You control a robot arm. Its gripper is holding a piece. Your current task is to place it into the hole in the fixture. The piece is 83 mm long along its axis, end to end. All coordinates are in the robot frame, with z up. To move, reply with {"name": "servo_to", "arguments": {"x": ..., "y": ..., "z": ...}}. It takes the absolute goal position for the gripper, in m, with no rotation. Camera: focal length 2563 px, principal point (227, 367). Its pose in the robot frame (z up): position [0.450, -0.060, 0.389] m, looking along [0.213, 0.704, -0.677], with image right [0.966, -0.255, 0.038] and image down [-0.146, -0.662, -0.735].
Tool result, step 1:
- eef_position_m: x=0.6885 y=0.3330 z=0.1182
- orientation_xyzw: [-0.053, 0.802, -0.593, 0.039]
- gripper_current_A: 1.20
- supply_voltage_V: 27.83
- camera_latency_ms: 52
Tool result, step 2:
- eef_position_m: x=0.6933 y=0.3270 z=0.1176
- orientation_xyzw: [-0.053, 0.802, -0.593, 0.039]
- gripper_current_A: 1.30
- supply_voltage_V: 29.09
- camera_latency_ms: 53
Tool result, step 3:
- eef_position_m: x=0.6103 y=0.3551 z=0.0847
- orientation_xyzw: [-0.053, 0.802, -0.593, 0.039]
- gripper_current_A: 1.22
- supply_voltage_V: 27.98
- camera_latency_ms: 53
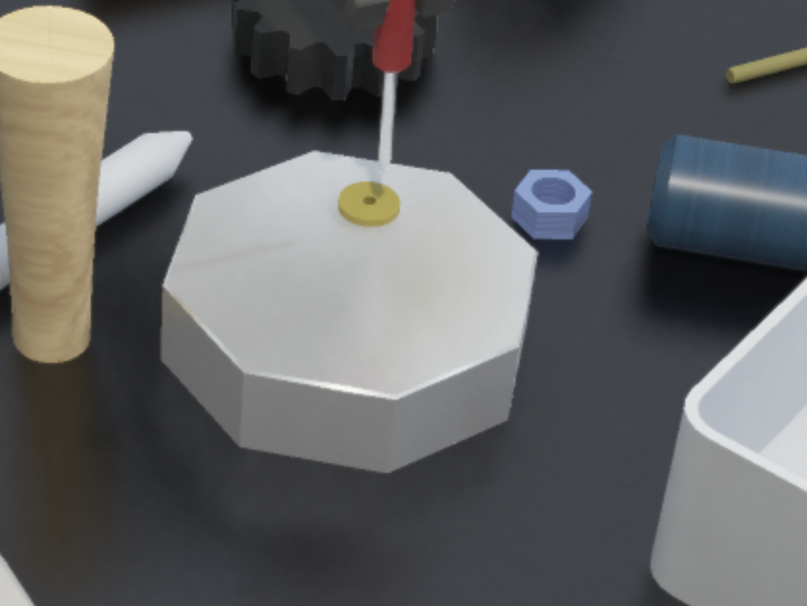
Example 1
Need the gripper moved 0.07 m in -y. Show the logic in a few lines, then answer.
Now at x=0.6103 y=0.3551 z=0.0847
Move by x=0.0000 y=-0.0700 z=0.0000
x: 0.6103 + 0.0000 = 0.6103
y: 0.3551 - 0.0700 = 0.2851
z: 0.0847 + 0.0000 = 0.0847
So: {"name": "servo_to", "arguments": {"x": 0.6103, "y": 0.2851, "z": 0.0847}}
